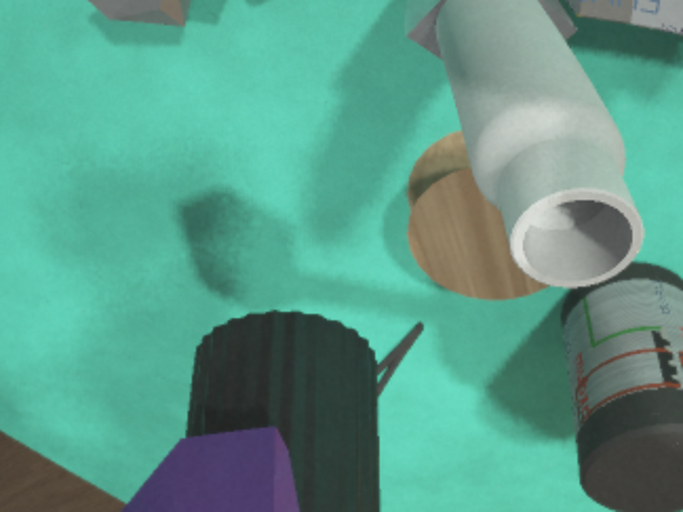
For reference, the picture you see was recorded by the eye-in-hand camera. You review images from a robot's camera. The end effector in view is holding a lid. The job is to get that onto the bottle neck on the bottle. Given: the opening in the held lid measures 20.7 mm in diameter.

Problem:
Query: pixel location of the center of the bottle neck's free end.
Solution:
[578, 242]
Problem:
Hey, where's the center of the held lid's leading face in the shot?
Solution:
[285, 364]
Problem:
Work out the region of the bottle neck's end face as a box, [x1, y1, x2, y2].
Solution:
[510, 190, 644, 288]
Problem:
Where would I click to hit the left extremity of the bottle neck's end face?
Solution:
[510, 244]
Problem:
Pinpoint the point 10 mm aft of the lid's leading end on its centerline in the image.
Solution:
[282, 425]
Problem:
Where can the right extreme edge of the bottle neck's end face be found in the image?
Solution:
[643, 243]
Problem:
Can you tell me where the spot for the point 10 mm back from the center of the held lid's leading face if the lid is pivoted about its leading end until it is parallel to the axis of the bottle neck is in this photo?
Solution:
[281, 422]
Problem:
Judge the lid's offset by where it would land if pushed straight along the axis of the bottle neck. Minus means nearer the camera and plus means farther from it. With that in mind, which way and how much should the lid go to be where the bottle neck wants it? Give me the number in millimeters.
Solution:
-10.7 mm
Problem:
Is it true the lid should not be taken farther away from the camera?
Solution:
Yes
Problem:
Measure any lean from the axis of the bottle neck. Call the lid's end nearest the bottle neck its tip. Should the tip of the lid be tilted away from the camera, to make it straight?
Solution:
Yes
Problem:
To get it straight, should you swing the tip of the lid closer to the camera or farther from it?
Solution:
farther
